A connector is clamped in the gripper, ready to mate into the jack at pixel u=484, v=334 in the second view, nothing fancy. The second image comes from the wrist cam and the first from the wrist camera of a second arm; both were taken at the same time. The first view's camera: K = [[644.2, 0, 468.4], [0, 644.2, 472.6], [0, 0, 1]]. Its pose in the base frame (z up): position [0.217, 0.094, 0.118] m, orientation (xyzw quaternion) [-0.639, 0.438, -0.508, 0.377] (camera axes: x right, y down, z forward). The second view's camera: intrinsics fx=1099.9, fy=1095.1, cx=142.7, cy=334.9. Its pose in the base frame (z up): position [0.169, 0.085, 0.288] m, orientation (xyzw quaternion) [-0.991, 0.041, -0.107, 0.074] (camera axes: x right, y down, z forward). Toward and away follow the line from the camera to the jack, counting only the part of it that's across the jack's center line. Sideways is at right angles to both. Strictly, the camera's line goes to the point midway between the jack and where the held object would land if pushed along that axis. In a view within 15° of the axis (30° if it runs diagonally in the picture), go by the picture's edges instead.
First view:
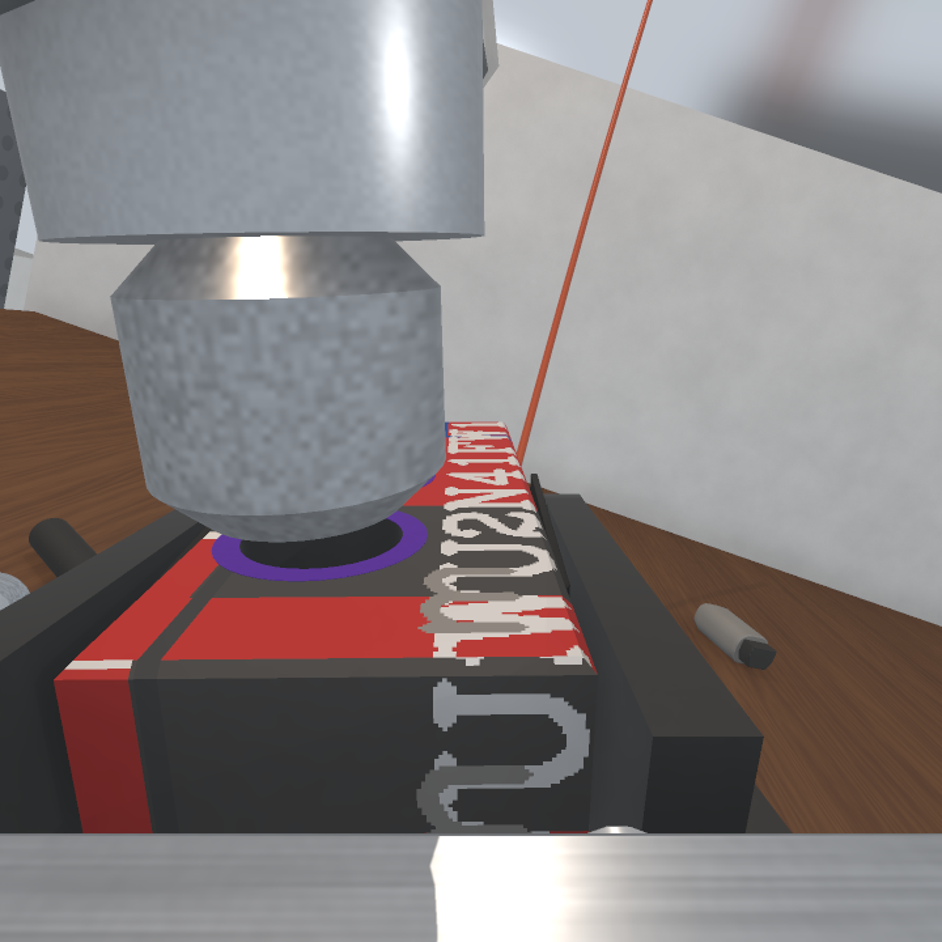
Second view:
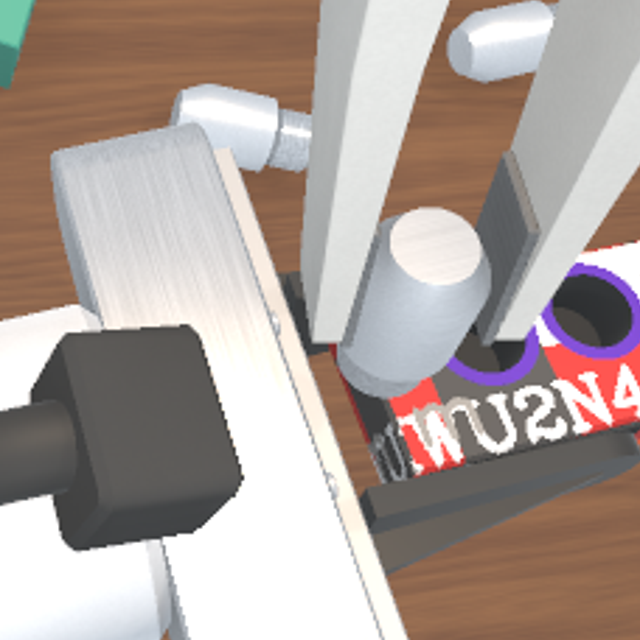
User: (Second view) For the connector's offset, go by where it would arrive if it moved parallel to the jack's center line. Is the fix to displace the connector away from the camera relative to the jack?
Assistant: Yes

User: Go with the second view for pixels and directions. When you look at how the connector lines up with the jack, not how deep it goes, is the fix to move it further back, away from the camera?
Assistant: Yes

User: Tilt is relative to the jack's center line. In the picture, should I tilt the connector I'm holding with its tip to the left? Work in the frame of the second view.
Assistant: Yes

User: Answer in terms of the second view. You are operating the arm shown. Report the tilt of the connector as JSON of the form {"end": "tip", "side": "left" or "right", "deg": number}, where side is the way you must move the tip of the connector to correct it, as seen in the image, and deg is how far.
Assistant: {"end": "tip", "side": "left", "deg": 3}

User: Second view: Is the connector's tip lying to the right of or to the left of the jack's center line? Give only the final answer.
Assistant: left

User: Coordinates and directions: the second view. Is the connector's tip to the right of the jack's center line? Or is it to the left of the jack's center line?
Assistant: left
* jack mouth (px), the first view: (323, 537)
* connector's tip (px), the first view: (307, 500)
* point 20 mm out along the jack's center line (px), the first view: (310, 342)
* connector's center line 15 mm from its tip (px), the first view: (277, 218)
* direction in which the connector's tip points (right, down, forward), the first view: [0.02, 0.95, 0.32]
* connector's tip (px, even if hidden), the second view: (378, 362)
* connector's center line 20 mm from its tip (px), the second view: (404, 309)
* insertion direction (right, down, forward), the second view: [-0.08, 0.45, 0.89]
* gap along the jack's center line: 13.1 mm
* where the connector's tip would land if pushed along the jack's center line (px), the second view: (359, 391)
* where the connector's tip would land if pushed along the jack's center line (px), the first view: (321, 700)

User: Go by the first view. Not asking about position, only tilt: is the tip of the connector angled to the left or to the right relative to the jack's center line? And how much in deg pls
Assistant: 2 deg right

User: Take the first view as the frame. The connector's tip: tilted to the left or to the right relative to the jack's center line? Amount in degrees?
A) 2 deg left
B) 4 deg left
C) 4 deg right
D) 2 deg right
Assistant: D
